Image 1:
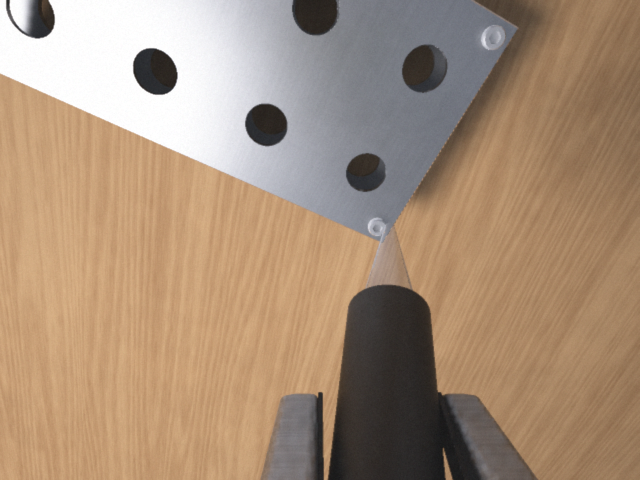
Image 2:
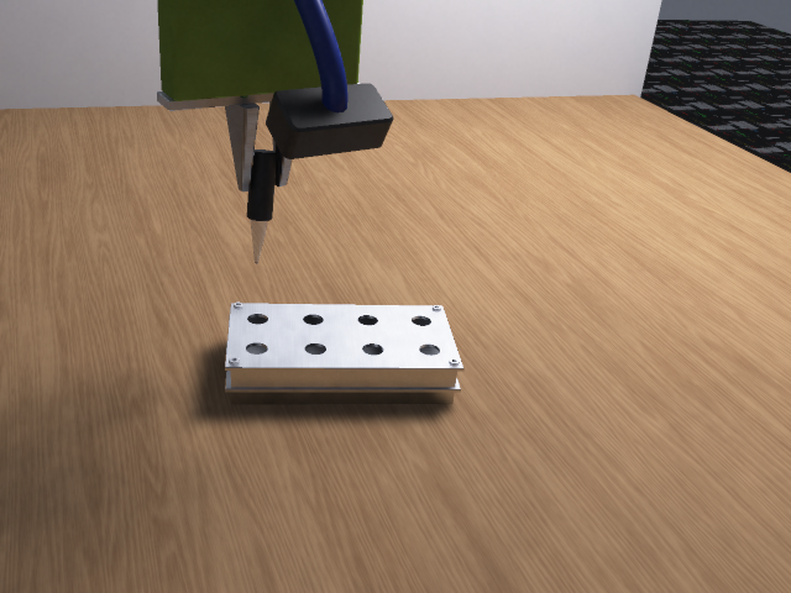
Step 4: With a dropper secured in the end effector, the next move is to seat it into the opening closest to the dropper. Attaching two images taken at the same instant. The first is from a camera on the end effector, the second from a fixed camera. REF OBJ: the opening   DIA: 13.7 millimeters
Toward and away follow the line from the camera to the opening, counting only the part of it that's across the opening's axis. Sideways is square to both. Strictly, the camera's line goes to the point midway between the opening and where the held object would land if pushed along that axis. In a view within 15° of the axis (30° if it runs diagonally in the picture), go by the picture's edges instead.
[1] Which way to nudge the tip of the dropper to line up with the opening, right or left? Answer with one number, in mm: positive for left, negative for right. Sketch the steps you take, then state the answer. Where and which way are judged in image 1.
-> Leading end at (389, 226), opening at (366, 172)
Gap along the axis ≈ 41.9 mm
Pushed straight in, it lands at (370, 171)
Its miss has a component of 5.0 px right
Scale that way ≈ 2.99 px/mm
Offset = 5.0 / 2.99 = 1.7 mm
Answer: 1.7
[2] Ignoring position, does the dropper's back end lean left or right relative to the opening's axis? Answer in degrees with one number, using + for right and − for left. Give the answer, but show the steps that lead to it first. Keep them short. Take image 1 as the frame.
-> Leading end at (389, 226)
50 mm back along its center line: (386, 410)
If it were straight, that would be at (441, 377)
The difference has a component of 64.1 px left
At about 6.64 px/mm, that's 64.1 / 6.64 = 9.7 mm
Its back end leans asin(9.7 / 50) = 11° that way, so its leading end points right
Answer: -11
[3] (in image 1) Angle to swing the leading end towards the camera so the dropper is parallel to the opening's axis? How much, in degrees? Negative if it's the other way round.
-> -6
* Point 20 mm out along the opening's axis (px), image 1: (372, 195)
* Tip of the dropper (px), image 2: (256, 263)
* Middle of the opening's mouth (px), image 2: (257, 318)
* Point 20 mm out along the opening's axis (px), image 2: (258, 292)
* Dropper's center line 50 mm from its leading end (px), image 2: (261, 185)
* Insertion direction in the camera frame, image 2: [-0.08, 0.87, 0.48]
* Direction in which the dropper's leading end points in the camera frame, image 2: [-0.11, 0.96, 0.27]
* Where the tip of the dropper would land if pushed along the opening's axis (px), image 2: (255, 319)
